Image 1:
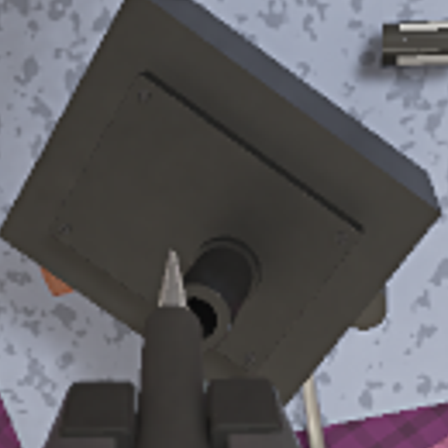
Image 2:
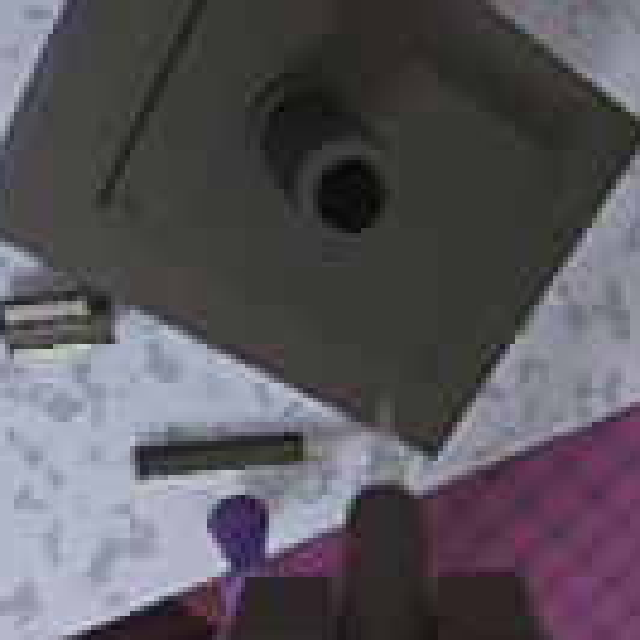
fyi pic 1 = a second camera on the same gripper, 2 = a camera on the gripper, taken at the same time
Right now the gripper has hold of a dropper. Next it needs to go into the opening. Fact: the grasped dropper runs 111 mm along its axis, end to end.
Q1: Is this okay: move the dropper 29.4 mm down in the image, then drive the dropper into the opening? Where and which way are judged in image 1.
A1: Not yet. Swing the dropper's tail end 13° left and 5° up in the image, pivoting on its leading end. Then make that move, and push it straight in.
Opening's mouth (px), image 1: [194, 319]
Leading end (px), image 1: [172, 252]
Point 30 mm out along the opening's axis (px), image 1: [172, 353]
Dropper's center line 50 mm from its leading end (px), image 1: [172, 332]
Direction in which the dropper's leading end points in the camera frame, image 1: [-0.04, -0.47, 0.88]
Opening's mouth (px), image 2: [351, 196]
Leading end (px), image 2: [385, 405]
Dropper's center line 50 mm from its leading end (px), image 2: [385, 520]
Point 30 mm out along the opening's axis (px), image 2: [385, 240]
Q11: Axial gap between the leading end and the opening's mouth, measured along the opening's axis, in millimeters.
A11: Can't tell exactly from this far: about 20 to 47 mm. A closer look would help.
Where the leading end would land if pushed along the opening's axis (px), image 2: [349, 340]
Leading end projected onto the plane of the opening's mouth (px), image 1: [198, 225]
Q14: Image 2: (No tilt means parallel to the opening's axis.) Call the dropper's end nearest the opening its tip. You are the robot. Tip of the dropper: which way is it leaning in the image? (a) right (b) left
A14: a
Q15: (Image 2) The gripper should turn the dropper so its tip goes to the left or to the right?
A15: So the tip goes to the left.
